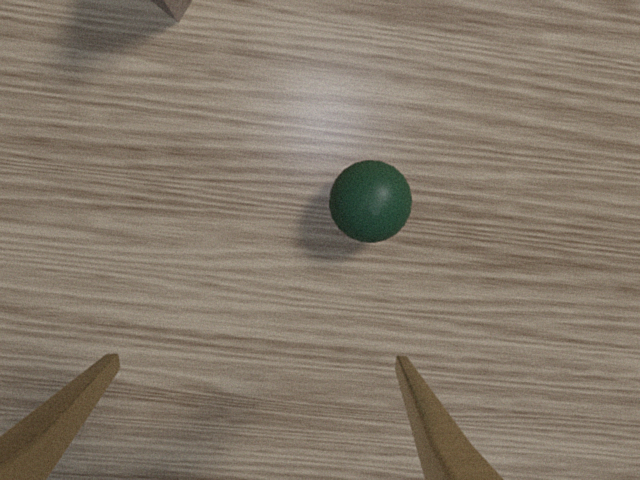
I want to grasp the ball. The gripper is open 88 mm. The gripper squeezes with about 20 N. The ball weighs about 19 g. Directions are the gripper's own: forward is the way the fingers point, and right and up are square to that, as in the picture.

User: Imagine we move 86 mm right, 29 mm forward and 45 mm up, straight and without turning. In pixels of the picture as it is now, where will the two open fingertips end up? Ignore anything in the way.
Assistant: (382, 205) and (627, 208)

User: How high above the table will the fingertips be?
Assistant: 71 mm

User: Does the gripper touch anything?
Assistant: No.
